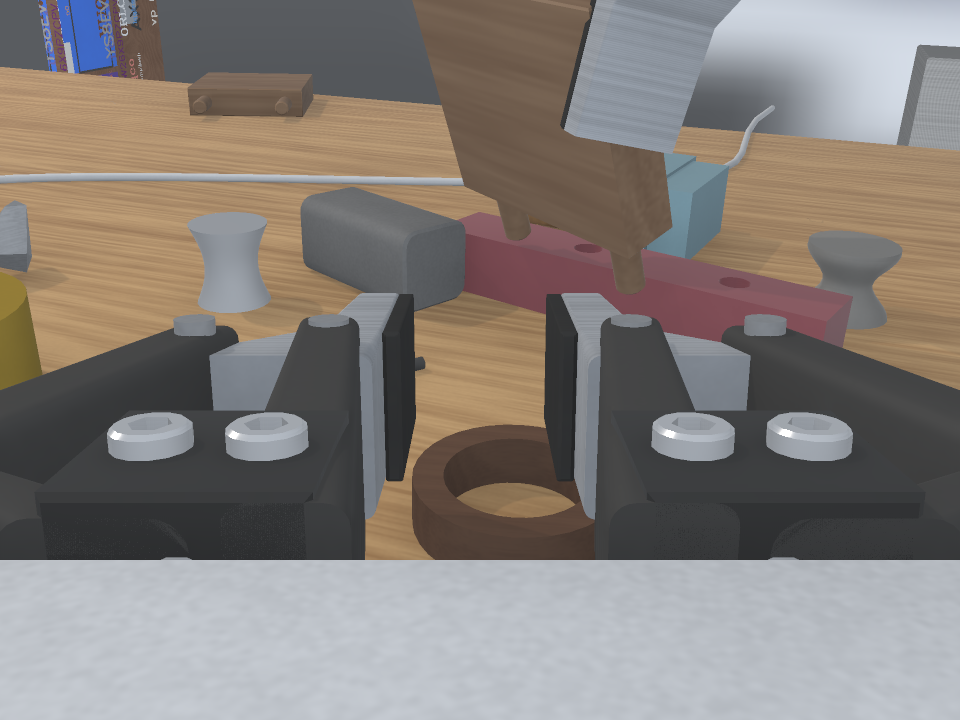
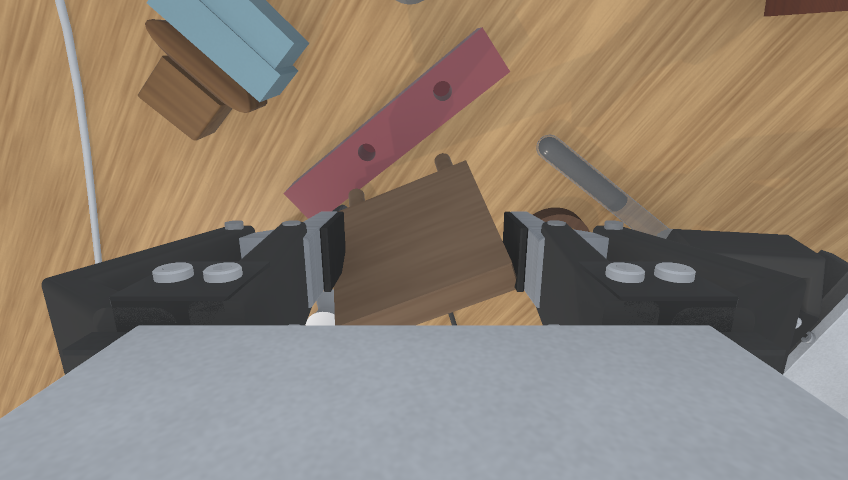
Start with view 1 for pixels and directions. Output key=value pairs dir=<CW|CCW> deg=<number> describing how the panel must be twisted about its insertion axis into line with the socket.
dir=CCW deg=17
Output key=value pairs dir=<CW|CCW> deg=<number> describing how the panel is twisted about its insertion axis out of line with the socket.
dir=CW deg=17
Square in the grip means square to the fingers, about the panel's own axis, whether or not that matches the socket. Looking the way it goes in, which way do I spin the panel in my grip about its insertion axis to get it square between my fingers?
Clockwise
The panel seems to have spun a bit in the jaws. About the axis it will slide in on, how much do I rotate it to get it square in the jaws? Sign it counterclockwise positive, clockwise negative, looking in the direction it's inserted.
-19°
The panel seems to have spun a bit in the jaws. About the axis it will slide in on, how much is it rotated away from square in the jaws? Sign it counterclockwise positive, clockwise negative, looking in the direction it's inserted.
19°
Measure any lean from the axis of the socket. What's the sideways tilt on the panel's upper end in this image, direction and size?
Left, 12°
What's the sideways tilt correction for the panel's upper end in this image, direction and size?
Right, 12°
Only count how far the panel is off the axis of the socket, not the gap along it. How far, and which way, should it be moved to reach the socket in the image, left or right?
20.7 mm right
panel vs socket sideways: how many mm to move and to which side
20.7 mm, right
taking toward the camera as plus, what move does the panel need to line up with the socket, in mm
-7.2 mm
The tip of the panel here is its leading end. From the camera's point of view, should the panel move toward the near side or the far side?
Toward the far side.
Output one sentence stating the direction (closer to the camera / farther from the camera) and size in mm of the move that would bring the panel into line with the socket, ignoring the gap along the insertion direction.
Move it 7.2 mm farther from the camera.
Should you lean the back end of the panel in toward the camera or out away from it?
away
